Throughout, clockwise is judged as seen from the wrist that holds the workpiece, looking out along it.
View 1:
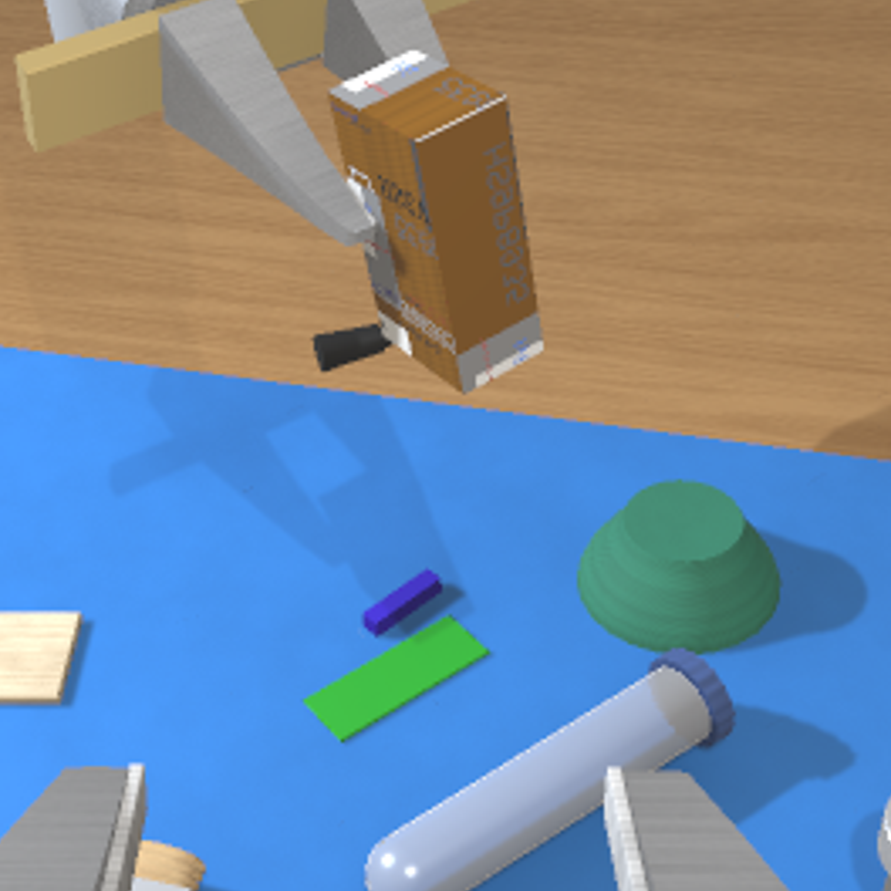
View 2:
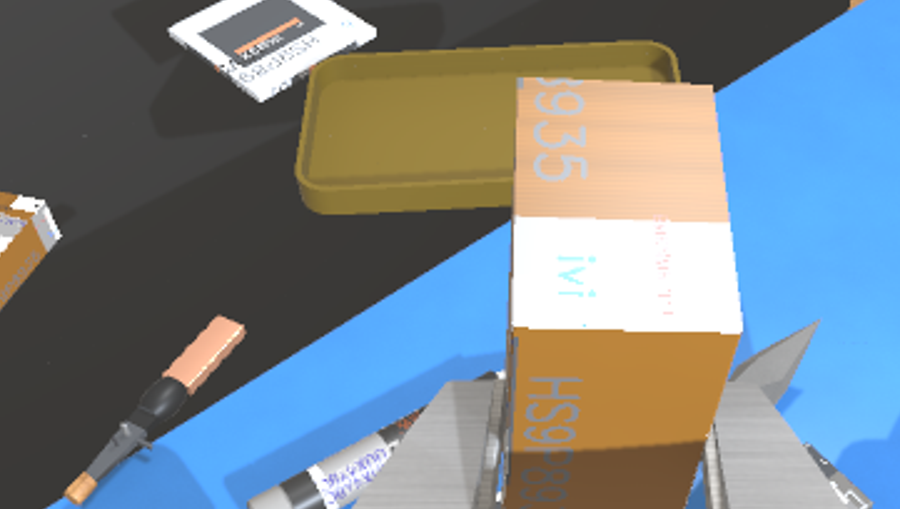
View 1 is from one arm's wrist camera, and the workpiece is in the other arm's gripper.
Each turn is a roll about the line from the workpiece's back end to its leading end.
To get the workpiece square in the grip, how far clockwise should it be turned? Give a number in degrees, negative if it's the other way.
-5
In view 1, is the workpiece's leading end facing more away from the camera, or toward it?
Toward
